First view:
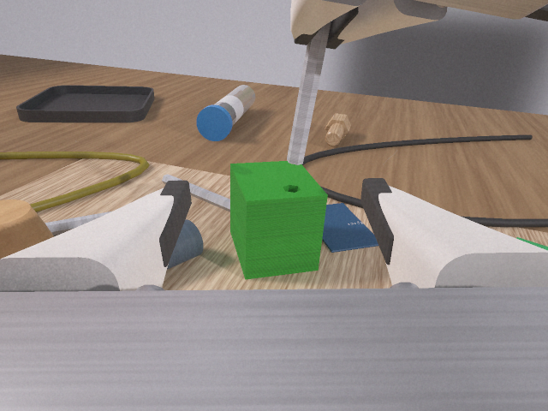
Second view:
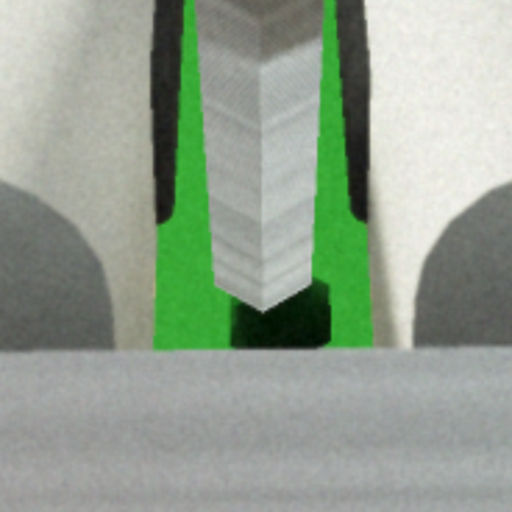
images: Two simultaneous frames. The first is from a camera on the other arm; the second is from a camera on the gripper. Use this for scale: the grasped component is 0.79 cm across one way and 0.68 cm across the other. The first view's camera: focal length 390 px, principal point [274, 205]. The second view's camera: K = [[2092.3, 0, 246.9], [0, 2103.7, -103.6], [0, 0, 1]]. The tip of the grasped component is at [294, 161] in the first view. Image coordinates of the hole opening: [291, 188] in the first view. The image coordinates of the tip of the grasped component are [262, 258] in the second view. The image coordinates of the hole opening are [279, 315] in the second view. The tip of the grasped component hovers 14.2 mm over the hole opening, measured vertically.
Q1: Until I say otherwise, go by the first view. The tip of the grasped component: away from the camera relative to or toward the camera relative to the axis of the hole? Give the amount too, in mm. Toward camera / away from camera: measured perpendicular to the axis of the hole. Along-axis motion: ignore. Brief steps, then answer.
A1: The first view: tip at [294, 161], hole at [291, 188]
The second view: tip at [262, 258], hole at [279, 315]
Let g be the gap along the axis, d the offset away from the first view's camera, and s the offset to the right in the first view
s ≈ 0.4 mm
In the first view it looks 12.5 mm out along the axis: 0.91 g + 0.42 d = 12.5
In the second view it looks 4.1 mm out along the axis: 0.36 g + 0.79 d - 0.5 s = 4.1
Solving: g = 14.2 mm, d = -1.0 mm
So: toward, 1.0 mm
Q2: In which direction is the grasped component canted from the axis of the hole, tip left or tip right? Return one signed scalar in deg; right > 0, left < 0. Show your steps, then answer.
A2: Tip at [294, 161]
50 mm back along its center line: [316, 48]
If it were straight, that would be at [303, 46]
The difference has a component of 12.5 px right
At about 2.46 px/mm, that's 12.5 / 2.46 = 5.1 mm
Its tail end leans asin(5.1 / 50) = 6° that way, so its tip points left
So: -6
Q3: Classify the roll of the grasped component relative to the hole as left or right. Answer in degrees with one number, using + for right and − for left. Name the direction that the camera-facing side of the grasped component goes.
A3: 0
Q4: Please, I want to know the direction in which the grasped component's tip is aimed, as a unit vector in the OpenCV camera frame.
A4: [-0.15, 0.87, 0.46]
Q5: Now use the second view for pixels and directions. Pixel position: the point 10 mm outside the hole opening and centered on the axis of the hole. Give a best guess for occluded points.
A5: [266, 266]
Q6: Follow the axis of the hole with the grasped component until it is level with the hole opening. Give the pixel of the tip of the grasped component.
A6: [280, 328]
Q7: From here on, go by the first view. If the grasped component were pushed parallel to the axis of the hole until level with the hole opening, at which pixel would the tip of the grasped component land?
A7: [292, 189]
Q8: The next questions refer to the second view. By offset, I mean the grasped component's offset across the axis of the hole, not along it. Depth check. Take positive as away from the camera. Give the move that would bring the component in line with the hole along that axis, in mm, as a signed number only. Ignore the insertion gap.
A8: +1.0
